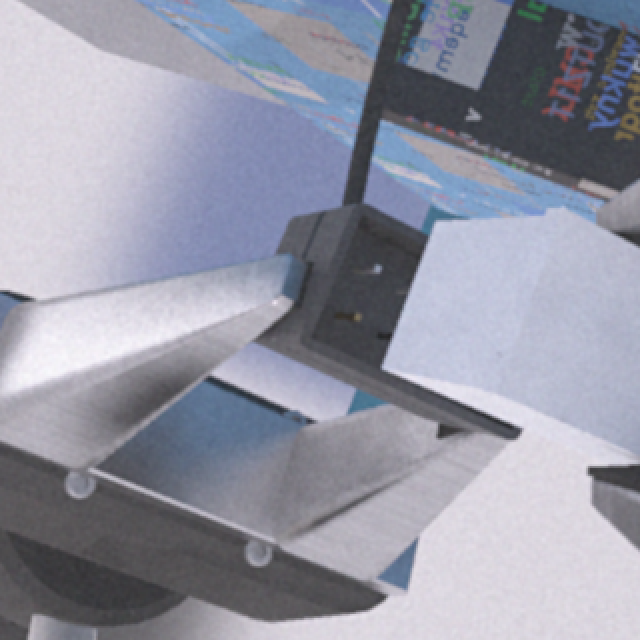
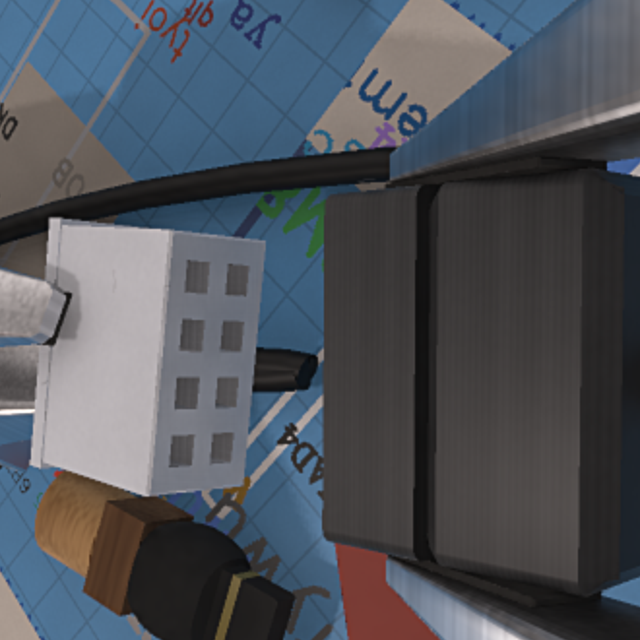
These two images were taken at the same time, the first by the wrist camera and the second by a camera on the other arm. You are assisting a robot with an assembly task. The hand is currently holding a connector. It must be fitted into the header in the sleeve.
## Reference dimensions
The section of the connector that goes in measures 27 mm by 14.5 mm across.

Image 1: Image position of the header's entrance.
(439, 324)
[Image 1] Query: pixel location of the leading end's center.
(520, 346)
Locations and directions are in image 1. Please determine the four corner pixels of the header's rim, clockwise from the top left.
(362, 213), (558, 312), (512, 430), (310, 338)
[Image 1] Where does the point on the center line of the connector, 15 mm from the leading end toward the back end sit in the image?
(626, 360)
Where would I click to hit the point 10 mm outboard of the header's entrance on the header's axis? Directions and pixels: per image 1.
(482, 327)
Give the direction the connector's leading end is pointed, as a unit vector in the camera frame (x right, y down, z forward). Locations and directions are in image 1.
[-0.39, -0.04, 0.92]
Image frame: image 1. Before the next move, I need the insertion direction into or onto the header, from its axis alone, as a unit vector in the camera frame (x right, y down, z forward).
[-0.32, -0.01, 0.95]
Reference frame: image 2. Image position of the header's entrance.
(384, 365)
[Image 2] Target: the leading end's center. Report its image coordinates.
(210, 364)
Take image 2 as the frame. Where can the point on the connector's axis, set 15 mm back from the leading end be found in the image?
(116, 348)
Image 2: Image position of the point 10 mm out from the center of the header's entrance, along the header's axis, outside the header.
(297, 360)
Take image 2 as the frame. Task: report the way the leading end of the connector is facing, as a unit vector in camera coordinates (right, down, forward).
[0.63, 0.10, -0.77]
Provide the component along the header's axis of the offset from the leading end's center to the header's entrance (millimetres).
20.0 mm
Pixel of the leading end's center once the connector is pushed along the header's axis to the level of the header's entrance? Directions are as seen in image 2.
(371, 374)
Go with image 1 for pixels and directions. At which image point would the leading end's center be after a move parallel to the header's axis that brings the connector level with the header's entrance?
(427, 337)
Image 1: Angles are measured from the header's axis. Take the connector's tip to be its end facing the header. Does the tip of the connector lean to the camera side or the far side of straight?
It leans to the camera side, by 5°.
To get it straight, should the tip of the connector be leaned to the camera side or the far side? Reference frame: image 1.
Lean it 5° to the far side.
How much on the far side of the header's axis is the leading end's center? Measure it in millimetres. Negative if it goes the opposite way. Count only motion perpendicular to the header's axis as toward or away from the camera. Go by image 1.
-1.3
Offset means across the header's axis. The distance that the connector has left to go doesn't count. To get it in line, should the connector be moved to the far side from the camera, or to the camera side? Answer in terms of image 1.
To the far side from the camera, 1.3 mm.
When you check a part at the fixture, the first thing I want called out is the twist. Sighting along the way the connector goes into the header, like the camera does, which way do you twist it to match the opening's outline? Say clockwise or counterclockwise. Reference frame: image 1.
clockwise
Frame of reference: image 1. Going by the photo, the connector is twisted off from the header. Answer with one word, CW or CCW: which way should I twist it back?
CW
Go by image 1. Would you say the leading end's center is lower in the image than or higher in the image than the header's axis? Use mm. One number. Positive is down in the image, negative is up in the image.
1.6
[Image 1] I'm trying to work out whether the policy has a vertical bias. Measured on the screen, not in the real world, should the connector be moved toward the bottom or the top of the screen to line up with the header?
Top
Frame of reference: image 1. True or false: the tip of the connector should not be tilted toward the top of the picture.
True
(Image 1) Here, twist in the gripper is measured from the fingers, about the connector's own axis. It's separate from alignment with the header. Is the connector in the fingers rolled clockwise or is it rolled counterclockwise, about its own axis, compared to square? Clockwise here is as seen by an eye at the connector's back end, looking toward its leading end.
Clockwise
